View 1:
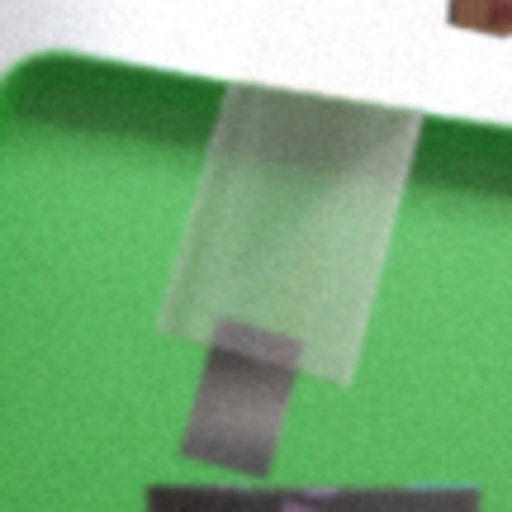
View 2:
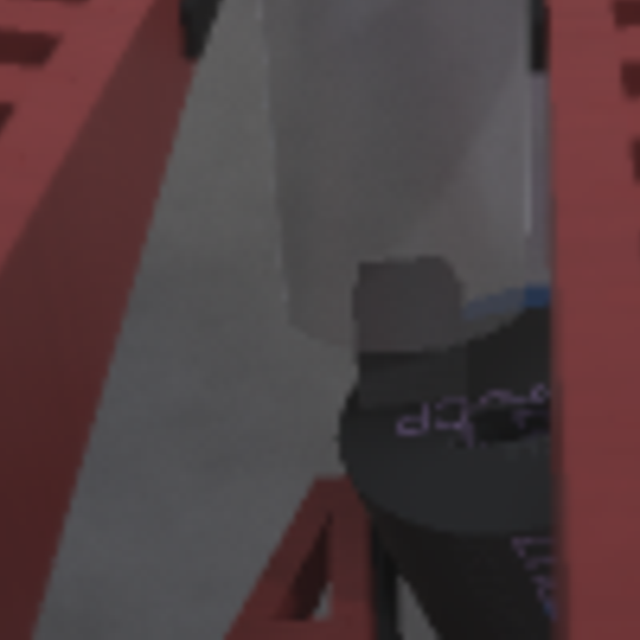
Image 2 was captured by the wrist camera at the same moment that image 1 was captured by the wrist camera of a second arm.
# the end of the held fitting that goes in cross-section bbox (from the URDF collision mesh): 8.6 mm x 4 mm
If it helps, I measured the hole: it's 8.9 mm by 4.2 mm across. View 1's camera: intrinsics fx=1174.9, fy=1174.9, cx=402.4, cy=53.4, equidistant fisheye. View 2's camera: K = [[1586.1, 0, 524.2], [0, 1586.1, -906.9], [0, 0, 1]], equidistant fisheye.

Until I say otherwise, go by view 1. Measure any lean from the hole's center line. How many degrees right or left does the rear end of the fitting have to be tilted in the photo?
15° left.
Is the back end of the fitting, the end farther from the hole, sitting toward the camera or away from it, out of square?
Toward the camera
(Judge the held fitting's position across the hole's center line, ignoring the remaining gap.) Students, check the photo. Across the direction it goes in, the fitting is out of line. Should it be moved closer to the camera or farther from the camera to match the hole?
Closer
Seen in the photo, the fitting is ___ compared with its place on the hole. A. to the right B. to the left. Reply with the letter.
B
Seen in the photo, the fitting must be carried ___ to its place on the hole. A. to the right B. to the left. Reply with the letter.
A
